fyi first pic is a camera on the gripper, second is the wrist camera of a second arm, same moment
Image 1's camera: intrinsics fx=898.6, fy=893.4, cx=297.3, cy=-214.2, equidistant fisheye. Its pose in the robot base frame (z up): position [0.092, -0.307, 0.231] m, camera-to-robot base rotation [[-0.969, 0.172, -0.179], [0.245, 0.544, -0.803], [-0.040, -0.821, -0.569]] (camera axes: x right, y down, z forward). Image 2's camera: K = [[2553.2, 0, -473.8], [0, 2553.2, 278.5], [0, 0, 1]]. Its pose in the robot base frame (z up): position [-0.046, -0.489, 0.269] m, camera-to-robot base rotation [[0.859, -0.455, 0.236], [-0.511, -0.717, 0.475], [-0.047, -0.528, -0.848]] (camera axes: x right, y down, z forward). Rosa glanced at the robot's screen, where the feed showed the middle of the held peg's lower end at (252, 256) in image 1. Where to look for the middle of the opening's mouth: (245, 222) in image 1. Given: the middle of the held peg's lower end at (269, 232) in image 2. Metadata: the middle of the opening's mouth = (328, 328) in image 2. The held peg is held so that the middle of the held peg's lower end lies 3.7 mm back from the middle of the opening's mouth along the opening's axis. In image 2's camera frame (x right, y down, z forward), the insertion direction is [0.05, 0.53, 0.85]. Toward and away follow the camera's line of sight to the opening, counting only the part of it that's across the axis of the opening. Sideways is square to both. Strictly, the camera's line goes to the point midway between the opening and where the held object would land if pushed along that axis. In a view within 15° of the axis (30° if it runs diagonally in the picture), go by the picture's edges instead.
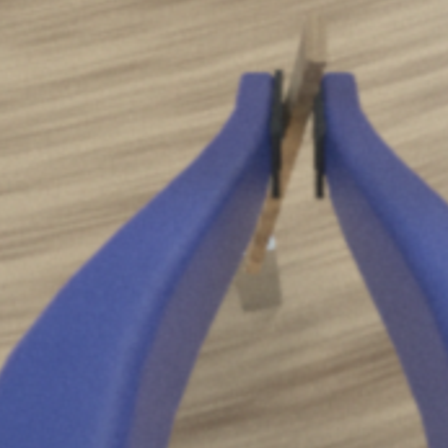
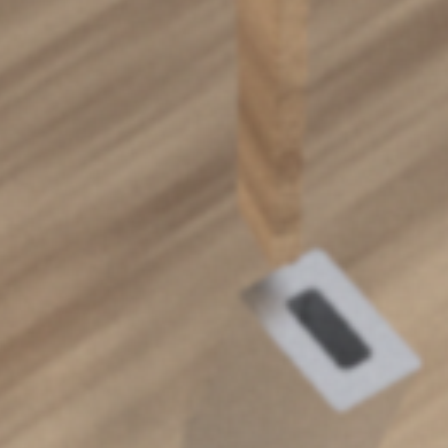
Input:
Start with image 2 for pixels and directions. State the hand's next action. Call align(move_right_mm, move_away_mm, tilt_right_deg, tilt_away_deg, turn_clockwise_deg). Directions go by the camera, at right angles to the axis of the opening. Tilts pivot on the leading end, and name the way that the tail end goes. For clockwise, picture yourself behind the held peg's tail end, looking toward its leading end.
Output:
align(9.2, -6.3, 9, 6, -13)
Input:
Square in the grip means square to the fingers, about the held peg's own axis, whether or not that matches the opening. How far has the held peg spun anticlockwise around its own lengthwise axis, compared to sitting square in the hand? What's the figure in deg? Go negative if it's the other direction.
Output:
0
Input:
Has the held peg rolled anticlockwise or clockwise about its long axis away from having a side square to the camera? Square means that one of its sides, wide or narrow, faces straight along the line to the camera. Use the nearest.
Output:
Anticlockwise
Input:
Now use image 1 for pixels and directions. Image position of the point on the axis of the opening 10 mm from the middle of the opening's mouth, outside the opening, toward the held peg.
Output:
(241, 203)
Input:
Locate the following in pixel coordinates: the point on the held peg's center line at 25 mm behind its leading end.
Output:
(266, 210)
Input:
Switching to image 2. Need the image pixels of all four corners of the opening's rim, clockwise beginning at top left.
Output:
(280, 302), (314, 284), (377, 355), (343, 374)
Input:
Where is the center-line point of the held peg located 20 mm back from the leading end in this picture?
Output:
(270, 129)
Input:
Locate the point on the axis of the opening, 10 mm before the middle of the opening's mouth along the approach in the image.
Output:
(350, 278)
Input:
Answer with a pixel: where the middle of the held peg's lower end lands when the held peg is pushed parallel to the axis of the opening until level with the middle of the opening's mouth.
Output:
(262, 251)
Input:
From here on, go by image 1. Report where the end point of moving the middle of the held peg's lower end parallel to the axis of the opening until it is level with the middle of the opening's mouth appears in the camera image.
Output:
(254, 262)
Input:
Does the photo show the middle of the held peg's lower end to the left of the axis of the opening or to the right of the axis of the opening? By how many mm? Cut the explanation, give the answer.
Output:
0.3 mm right
